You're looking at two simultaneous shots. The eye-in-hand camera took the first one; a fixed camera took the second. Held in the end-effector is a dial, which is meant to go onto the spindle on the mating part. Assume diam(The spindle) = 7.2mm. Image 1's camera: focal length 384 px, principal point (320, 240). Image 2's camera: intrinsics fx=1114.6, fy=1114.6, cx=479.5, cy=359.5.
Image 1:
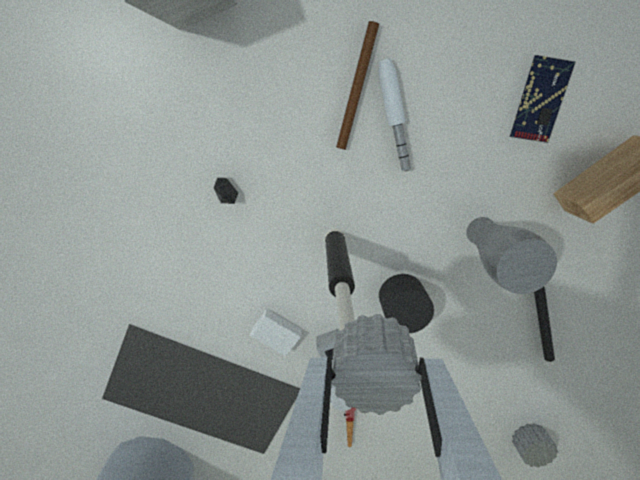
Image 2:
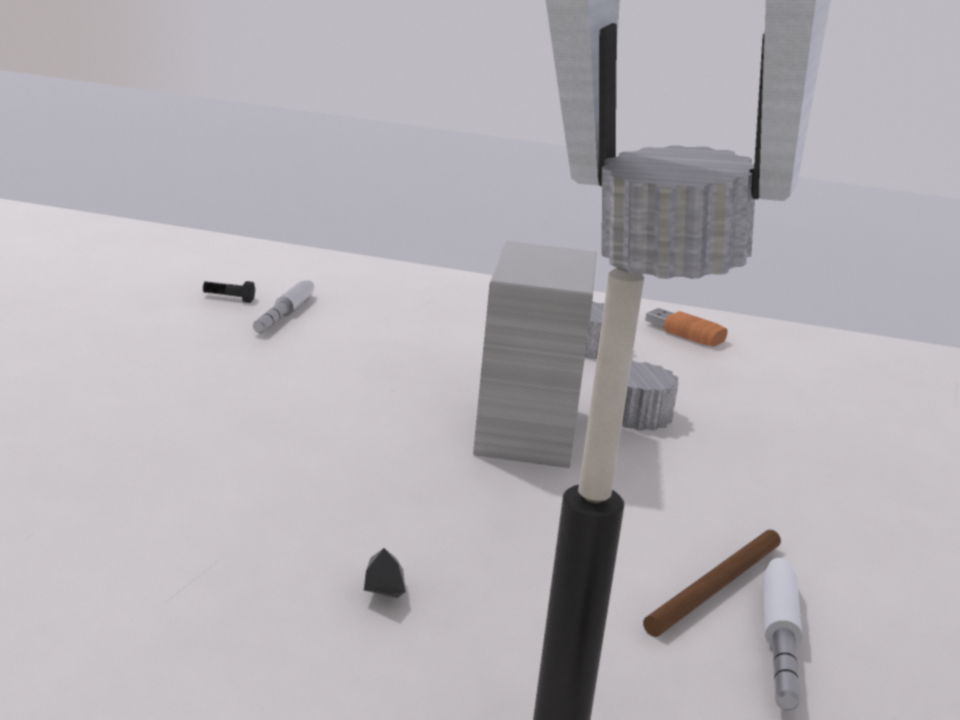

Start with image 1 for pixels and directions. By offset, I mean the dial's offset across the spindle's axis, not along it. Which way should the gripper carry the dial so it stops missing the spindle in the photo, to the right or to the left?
It should carry it to the left.
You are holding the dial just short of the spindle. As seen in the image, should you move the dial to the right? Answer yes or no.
No
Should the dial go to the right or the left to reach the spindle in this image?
The left
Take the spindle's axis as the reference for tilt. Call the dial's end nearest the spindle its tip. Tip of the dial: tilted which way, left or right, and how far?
6° to the right
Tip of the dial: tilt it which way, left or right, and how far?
6° to the left
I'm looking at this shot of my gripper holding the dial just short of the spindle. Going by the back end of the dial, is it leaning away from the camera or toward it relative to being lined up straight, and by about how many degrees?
Away from the camera, 4°
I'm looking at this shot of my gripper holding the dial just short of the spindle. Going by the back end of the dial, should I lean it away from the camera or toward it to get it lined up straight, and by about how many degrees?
Toward the camera, 4°
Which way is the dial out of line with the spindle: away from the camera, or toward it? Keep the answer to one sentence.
It is out of line toward the camera.
